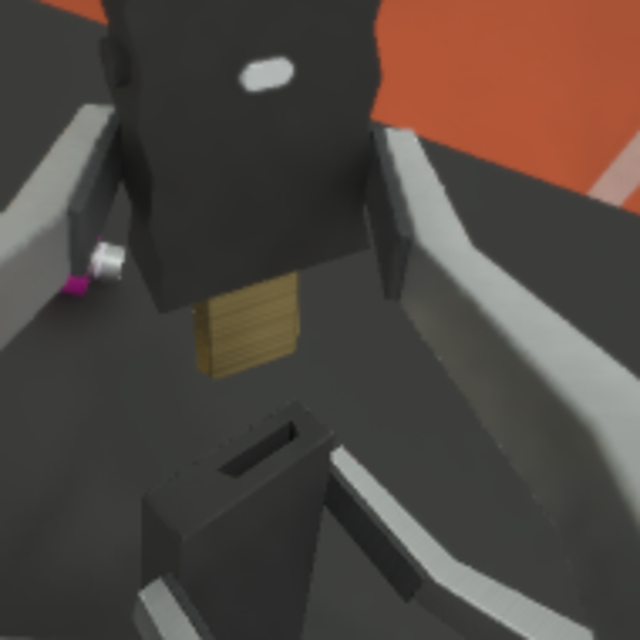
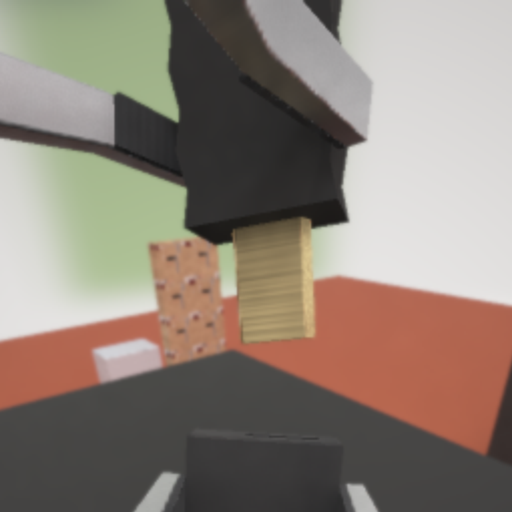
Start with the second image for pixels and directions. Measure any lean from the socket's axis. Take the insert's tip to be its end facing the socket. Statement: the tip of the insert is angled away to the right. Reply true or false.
true
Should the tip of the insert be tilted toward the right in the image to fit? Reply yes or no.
no
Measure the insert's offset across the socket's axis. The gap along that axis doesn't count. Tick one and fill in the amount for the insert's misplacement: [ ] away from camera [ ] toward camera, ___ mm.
Away from camera, 1.6 mm
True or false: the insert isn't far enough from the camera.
False
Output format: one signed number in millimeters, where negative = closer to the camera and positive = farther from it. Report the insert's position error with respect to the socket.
1.6
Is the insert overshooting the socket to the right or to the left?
left
